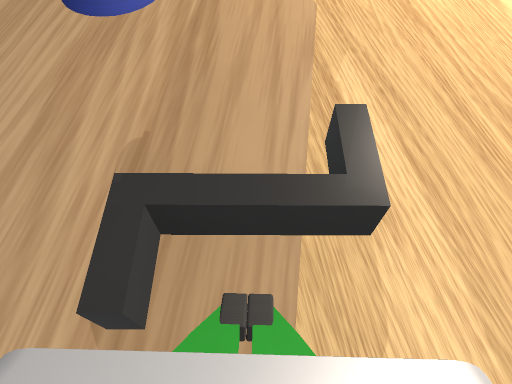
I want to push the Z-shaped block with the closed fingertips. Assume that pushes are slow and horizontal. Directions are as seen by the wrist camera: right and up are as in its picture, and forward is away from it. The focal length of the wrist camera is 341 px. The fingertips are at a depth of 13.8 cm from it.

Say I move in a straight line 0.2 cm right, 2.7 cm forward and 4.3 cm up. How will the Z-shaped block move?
It slides along with almost no turn.

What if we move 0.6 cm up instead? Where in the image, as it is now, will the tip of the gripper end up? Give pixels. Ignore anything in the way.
(247, 286)

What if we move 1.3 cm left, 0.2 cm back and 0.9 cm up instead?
(216, 278)

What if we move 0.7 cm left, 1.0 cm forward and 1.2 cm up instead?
(233, 266)

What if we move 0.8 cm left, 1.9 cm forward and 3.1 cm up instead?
(231, 220)
